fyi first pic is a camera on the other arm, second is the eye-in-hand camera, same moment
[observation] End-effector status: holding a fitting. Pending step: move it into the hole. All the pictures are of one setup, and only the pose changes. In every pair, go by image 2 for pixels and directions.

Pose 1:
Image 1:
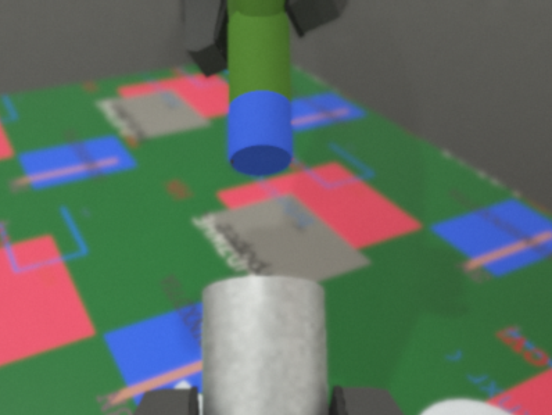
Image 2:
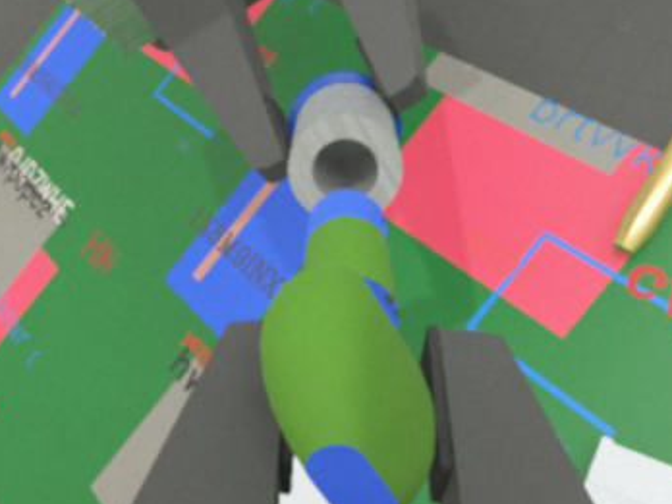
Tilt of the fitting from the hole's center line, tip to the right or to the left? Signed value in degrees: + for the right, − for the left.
0.0
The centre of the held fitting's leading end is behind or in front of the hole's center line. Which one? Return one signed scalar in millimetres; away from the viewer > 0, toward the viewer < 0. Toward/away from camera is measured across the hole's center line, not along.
0.0
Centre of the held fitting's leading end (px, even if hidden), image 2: [346, 225]
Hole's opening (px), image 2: [345, 170]
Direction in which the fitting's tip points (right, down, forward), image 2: [0.05, -0.46, 0.89]
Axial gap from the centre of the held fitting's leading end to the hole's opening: 20.0 mm

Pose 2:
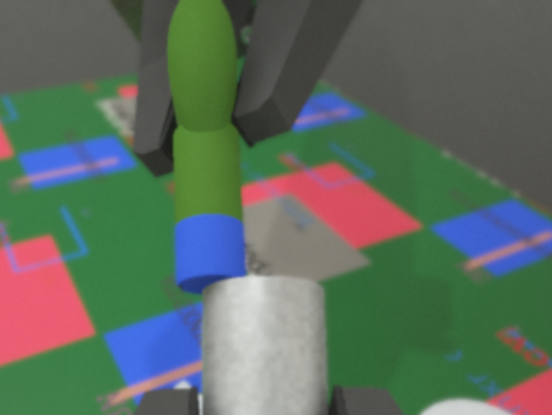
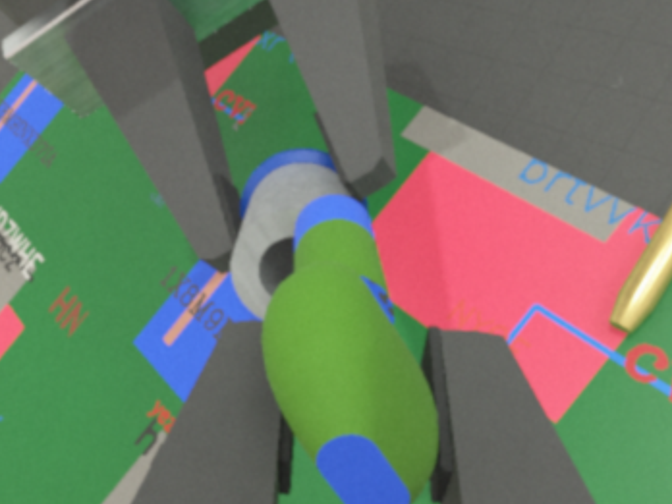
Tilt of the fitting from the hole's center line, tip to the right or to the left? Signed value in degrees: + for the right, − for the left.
-3.0
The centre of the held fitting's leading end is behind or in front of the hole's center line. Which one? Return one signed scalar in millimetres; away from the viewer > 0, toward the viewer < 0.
-6.3
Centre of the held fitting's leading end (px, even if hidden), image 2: [333, 230]
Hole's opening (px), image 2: [296, 271]
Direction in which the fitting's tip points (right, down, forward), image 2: [0.00, -0.43, 0.90]
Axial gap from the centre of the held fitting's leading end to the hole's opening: 0.4 mm

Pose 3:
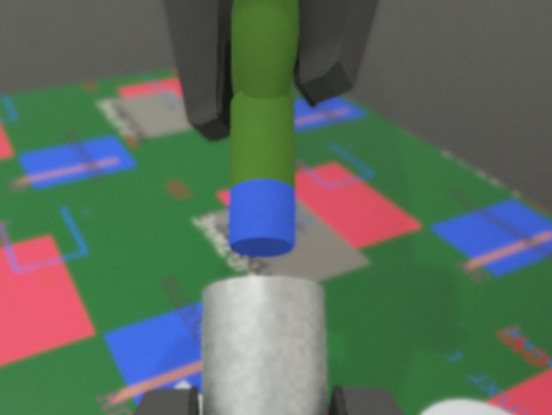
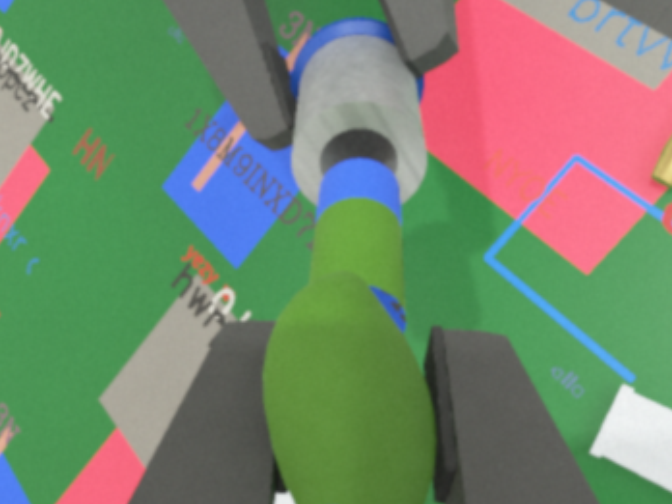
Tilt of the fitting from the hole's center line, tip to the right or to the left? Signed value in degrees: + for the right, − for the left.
1.6
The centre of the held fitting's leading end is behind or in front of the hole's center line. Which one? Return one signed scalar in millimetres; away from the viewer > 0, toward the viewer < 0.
-0.1
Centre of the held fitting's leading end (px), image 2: [359, 191]
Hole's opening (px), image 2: [358, 163]
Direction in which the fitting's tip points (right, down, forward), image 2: [0.08, -0.64, 0.77]
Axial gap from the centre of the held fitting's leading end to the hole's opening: 6.6 mm

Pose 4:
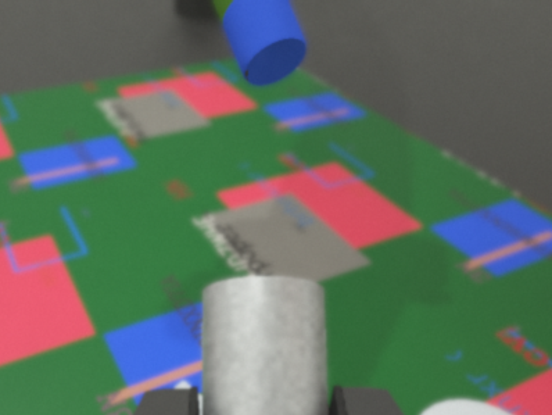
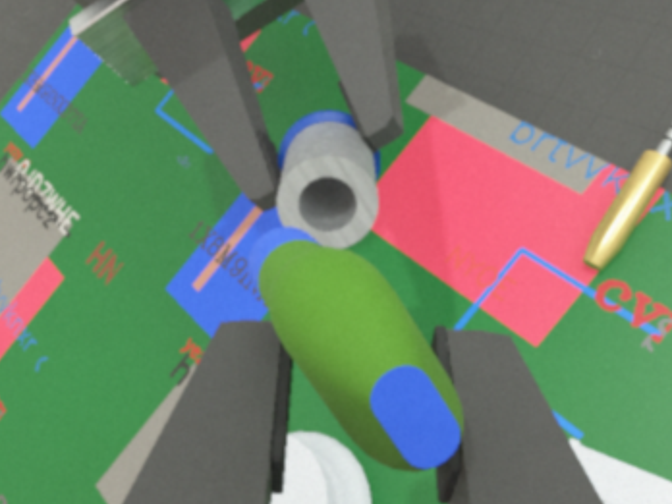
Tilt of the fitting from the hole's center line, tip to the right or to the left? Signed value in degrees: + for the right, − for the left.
-14.3
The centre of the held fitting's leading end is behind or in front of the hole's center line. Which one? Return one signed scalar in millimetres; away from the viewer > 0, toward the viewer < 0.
-4.1
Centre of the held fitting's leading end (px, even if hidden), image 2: [284, 263]
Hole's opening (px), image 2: [327, 204]
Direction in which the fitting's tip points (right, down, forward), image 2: [-0.22, -0.24, 0.95]
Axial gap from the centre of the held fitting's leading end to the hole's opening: 31.0 mm

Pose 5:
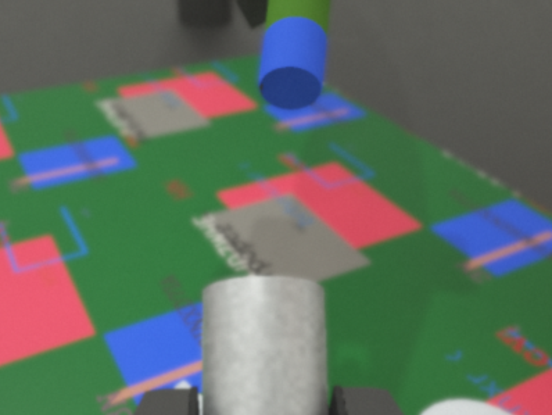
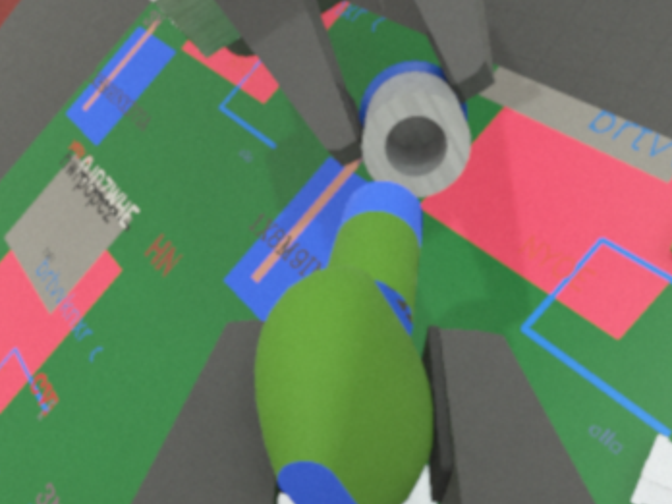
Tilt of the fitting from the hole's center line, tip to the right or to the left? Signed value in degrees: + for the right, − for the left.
4.2
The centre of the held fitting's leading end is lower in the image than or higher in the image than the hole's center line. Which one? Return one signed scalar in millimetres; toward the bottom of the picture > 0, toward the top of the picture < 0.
0.8
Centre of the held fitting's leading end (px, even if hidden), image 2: [383, 215]
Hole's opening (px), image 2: [415, 146]
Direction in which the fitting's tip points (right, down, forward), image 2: [0.20, -0.51, 0.84]
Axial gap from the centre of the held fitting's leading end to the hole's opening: 30.4 mm

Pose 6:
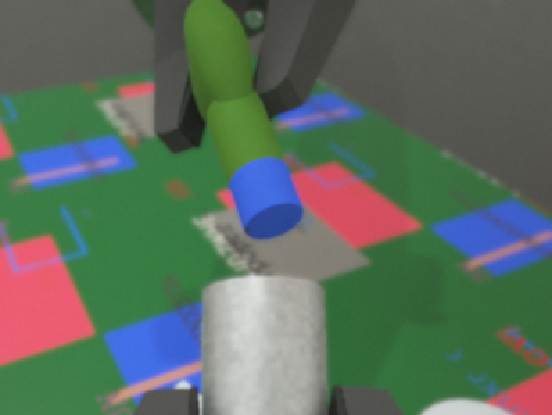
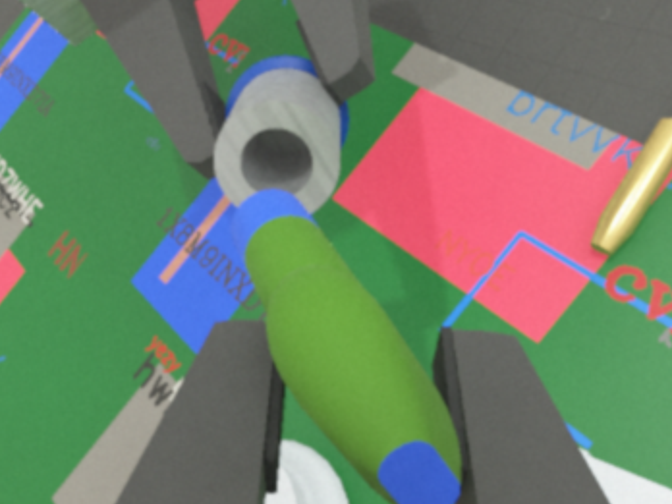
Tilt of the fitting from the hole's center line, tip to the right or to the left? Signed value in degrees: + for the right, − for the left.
-18.5
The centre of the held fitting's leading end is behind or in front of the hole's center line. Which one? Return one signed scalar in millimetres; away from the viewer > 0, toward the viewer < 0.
3.7
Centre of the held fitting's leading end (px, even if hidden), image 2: [268, 224]
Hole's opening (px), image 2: [276, 163]
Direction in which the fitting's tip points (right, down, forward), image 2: [-0.27, -0.45, 0.85]
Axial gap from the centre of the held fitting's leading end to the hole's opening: 11.7 mm
